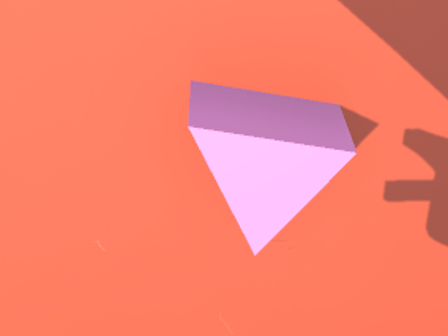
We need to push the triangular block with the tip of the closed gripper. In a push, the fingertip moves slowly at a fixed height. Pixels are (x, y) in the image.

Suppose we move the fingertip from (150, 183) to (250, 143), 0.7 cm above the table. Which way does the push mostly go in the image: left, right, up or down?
right

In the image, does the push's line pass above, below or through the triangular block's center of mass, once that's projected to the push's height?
Through it

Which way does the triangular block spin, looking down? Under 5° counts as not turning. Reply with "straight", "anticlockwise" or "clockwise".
straight
